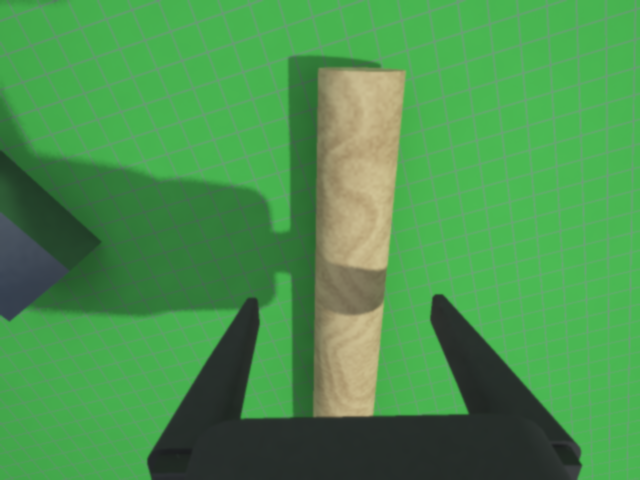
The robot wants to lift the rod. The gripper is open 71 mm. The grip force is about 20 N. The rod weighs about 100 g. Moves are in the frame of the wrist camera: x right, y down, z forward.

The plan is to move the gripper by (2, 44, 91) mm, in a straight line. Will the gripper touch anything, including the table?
Yes.
